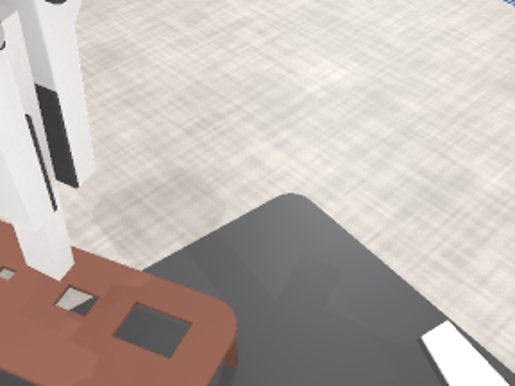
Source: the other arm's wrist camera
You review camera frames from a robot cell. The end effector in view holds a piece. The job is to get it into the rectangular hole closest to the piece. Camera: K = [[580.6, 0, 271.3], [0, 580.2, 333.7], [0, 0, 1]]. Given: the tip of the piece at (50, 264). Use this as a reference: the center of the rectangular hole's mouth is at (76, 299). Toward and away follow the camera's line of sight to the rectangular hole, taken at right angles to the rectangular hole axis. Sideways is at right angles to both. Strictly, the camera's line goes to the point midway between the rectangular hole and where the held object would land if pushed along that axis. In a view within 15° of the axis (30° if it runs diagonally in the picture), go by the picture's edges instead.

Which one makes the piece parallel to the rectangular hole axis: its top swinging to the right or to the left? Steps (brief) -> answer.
Tip at (50, 264)
10 mm back along its center line: (44, 242)
If it were straight, that would be at (39, 240)
The difference has a component of 3.7 px to the right
At about 3.86 px/mm, that's 3.7 / 3.86 = 1.0 mm
Its top leans asin(1.0 / 10) = 6° that way, so its tip points to the left
Final answer: Left

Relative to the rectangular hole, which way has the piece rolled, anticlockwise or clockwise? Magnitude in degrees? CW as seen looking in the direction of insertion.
1° clockwise

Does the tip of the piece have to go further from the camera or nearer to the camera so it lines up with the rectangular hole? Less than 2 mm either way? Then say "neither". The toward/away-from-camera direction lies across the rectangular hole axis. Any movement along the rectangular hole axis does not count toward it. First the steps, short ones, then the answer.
Tip at (50, 264), rectangular hole at (76, 299)
Gap along the axis ≈ 21.7 mm
Pushed straight in, it lands at (71, 309)
Its miss has a component of 7.1 px nearer to the camera
Scale that way ≈ 2.42 px/mm
Offset = 7.1 / 2.42 = 2.9 mm
Final answer: Further

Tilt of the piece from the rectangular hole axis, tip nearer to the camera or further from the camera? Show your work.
Tip at (50, 264)
10 mm back along its center line: (44, 242)
If it were straight, that would be at (39, 240)
The difference has a component of 3.6 px nearer to the camera
At about 2.63 px/mm, that's 3.6 / 2.63 = 1.4 mm
Its top leans asin(1.4 / 10) = 8° that way, so its tip points further from the camera
Final answer: Further
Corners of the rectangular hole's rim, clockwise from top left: (68, 284), (100, 296), (84, 316), (52, 303)
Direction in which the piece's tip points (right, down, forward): [-0.16, 0.49, 0.86]
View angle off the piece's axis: 37°
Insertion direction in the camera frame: [-0.01, 0.56, 0.83]
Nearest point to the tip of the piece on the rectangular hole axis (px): (56, 254)
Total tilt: 10°
